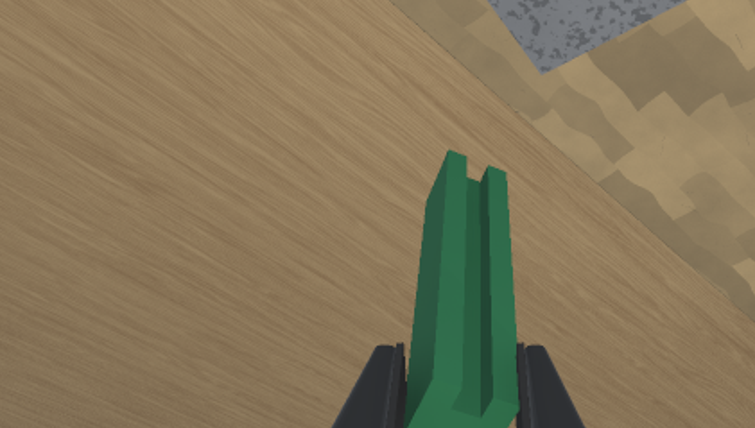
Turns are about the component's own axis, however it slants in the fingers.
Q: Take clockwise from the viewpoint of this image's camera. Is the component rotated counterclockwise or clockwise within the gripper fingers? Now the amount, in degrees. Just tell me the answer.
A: 23 deg clockwise
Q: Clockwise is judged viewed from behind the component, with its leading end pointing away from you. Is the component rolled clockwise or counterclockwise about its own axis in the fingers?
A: Clockwise
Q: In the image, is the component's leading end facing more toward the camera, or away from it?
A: Away
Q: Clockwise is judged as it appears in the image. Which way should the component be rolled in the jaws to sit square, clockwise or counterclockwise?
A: Counterclockwise
